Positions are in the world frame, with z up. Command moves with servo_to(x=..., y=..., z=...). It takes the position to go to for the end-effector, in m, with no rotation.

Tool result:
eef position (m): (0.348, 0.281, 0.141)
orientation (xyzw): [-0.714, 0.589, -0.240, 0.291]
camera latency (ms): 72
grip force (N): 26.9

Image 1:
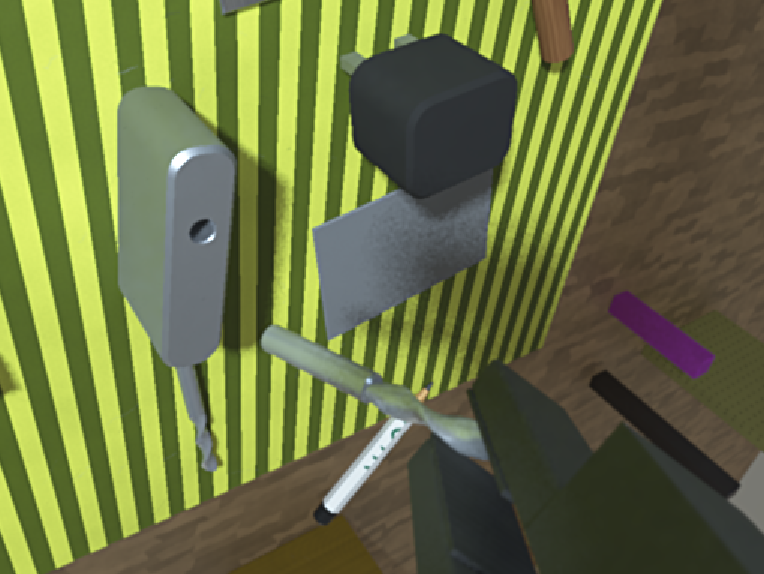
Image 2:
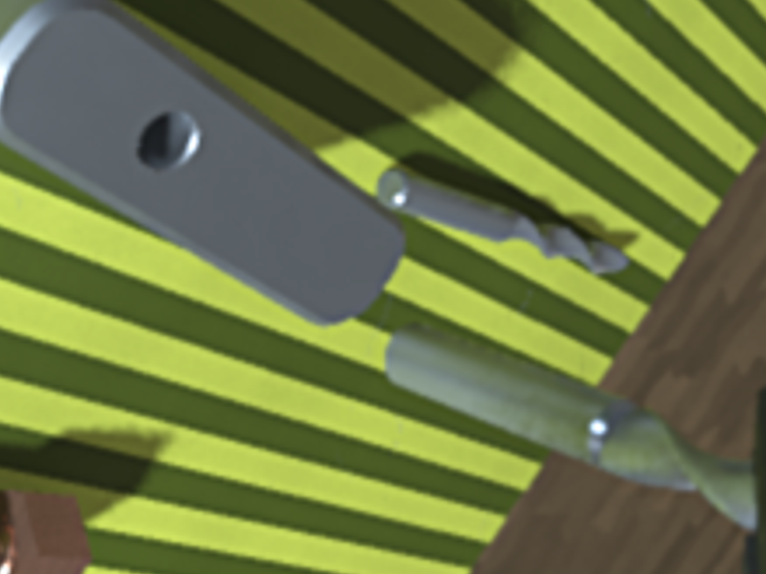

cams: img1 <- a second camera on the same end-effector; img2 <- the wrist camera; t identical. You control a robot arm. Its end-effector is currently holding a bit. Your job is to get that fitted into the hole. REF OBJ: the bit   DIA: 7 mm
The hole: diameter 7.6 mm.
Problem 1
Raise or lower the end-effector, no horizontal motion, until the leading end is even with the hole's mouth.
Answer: servo_to(x=0.348, y=0.281, z=0.097)
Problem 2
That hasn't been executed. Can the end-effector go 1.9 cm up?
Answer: servo_to(x=0.348, y=0.281, z=0.160)
